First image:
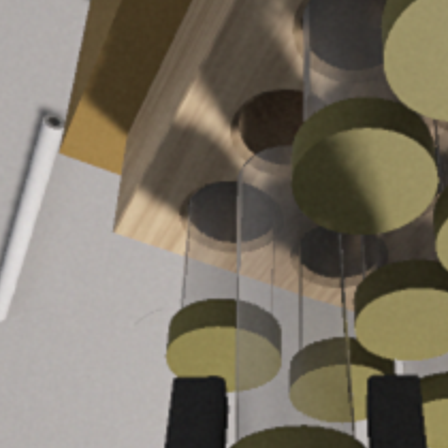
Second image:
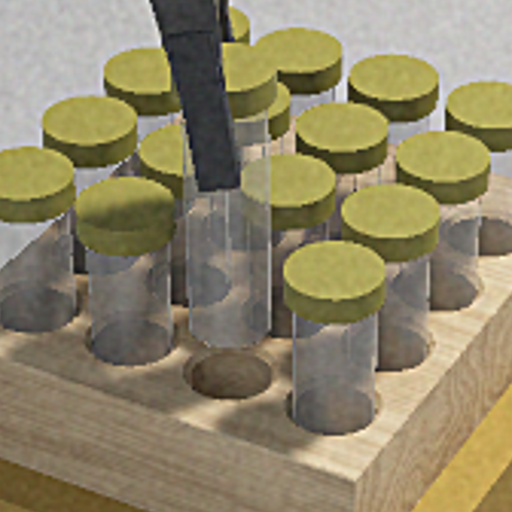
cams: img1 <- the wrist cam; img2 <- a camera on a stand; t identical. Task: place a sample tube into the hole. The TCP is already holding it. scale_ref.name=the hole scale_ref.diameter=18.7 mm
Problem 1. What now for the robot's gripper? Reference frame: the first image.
It's lined up and straight, so push it straight in.

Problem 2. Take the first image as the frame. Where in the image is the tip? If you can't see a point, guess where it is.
(287, 179)

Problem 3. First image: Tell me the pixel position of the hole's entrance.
(287, 134)

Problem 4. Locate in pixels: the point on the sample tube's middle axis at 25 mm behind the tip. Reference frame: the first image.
(290, 285)

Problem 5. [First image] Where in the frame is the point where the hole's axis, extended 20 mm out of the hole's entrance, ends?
(286, 212)

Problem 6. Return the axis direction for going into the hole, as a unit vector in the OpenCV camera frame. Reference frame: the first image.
[-0.02, -0.84, 0.55]

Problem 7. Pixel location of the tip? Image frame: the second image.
(230, 328)

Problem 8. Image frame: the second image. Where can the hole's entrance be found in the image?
(231, 370)

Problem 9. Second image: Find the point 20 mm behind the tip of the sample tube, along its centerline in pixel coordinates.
(228, 252)

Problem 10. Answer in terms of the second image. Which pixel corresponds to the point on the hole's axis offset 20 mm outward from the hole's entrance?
(229, 298)

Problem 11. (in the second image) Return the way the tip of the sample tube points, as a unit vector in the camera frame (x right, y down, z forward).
[-0.04, 0.82, 0.57]

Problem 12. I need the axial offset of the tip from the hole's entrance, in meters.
0.0119

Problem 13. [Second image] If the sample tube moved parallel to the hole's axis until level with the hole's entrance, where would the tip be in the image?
(231, 370)

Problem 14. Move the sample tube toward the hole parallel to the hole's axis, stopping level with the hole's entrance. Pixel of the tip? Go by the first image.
(287, 134)

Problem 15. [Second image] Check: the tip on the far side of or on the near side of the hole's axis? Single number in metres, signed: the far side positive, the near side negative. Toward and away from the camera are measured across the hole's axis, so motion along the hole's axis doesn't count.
0.0000
